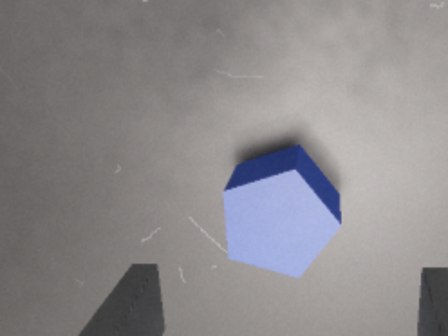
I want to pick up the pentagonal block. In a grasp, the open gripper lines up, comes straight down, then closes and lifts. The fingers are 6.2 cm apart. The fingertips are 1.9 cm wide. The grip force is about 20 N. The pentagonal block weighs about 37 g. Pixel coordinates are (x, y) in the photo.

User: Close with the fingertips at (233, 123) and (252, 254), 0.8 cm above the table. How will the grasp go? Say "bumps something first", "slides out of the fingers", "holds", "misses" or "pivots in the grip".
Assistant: holds
